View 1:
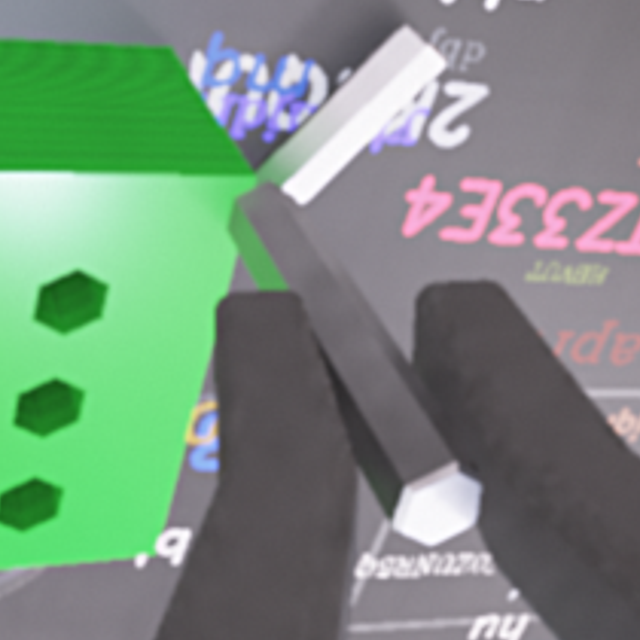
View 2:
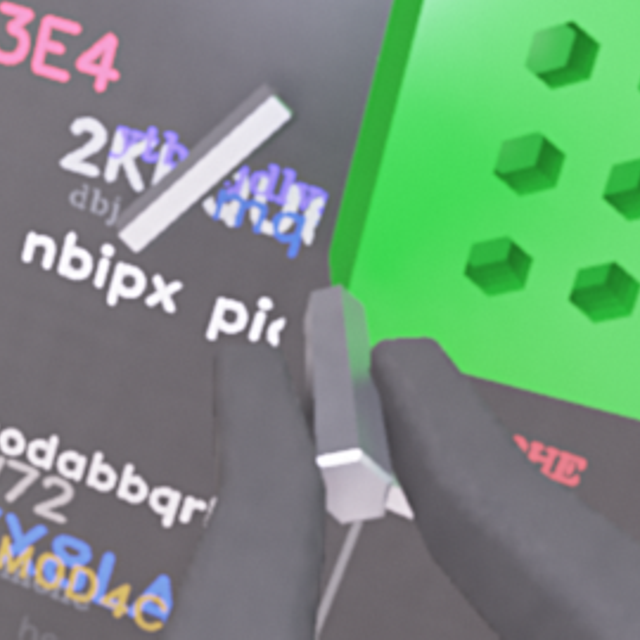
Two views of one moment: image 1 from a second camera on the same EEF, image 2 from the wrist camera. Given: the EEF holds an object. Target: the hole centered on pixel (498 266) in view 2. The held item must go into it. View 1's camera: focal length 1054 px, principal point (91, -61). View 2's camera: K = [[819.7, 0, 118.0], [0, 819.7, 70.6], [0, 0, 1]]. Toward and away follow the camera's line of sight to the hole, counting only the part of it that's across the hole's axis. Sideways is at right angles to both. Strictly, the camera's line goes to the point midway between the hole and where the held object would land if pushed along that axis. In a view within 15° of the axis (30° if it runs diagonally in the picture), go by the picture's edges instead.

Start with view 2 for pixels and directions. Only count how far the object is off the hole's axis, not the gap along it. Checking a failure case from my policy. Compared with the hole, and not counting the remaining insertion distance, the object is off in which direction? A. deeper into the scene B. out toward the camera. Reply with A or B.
A

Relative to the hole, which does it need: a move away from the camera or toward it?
toward

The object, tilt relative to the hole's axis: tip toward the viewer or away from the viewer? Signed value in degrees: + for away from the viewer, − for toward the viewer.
0

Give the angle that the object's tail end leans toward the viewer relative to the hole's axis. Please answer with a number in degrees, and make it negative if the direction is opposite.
0

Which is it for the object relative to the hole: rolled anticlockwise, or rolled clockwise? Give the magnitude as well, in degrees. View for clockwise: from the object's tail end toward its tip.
Anticlockwise, 1°

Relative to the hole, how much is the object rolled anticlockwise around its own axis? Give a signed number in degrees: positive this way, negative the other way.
1

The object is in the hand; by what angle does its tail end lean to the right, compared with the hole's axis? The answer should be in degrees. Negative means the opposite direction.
0

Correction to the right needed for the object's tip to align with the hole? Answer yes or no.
Yes

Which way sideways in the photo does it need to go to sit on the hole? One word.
right
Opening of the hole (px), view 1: (71, 302)
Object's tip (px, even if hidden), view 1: (259, 210)
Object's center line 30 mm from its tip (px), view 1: (393, 426)
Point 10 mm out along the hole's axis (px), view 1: (92, 371)
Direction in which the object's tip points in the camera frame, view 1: [-0.23, -0.38, 0.90]
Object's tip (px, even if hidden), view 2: (334, 310)
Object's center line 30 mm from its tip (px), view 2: (345, 440)
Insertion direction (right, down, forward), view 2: [0.21, -0.19, 0.96]
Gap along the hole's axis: 0.2 mm
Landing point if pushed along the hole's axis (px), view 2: (334, 309)
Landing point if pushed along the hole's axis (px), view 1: (258, 209)
